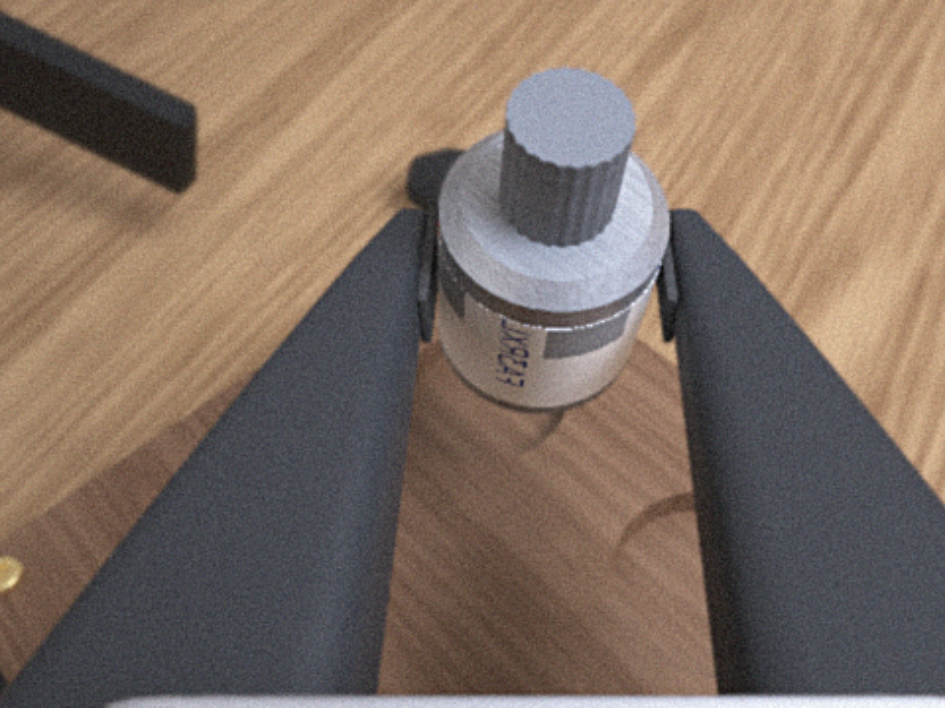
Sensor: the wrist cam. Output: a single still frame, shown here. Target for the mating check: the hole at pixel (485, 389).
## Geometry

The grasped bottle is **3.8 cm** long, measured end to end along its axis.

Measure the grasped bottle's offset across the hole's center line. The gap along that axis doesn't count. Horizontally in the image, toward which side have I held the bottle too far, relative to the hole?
The right.
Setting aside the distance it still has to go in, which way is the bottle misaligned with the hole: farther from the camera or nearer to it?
Nearer
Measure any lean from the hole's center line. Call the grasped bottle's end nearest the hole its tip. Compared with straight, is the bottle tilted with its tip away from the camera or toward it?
It's tilted with its tip away from the camera.
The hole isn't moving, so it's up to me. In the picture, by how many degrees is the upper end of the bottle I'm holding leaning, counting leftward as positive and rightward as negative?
-5°
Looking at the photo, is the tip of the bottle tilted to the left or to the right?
To the left.
